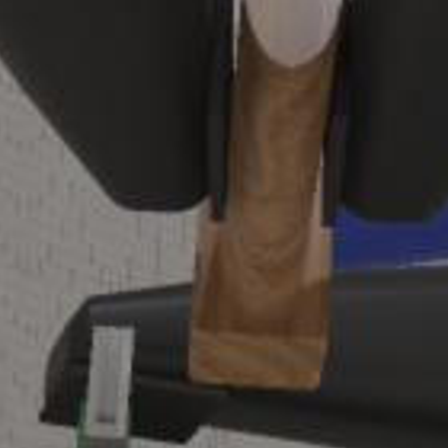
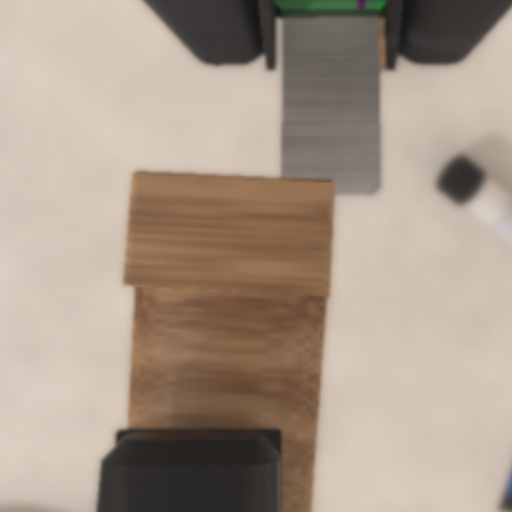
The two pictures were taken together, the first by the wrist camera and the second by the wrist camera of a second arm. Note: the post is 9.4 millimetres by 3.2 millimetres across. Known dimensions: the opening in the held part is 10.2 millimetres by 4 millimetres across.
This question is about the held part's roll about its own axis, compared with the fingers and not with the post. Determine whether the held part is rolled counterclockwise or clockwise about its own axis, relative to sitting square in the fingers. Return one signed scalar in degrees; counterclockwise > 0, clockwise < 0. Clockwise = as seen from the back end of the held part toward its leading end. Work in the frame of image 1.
0

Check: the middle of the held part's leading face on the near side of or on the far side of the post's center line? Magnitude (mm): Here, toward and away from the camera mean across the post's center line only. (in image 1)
9 mm to the far side

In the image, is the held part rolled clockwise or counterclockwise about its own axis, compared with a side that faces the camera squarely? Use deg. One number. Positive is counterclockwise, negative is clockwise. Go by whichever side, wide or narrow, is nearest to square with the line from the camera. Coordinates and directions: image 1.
4

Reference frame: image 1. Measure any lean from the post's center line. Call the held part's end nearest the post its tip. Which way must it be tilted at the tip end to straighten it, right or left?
left

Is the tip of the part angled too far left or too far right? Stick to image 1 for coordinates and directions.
Too far right

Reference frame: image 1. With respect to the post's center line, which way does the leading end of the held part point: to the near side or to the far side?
Near side
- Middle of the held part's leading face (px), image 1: [257, 295]
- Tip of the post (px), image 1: [109, 377]
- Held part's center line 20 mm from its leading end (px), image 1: [272, 160]
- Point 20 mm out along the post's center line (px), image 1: [121, 264]
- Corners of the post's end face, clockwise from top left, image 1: [103, 331], [123, 333], [116, 424], [95, 422]
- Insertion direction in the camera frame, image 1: [-0.10, 0.46, 0.88]
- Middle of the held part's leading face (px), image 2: [237, 182]
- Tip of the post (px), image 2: [331, 195]
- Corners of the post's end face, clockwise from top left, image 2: [289, 194], [373, 194], [372, 197], [289, 197]
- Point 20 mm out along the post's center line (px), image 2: [332, 419]
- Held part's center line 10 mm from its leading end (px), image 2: [230, 303]
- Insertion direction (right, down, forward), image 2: [0.00, -0.96, 0.28]
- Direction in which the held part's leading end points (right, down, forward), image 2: [0.05, -0.97, 0.22]
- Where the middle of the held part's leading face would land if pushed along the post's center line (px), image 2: [238, 172]
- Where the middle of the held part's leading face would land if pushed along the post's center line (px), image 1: [255, 299]
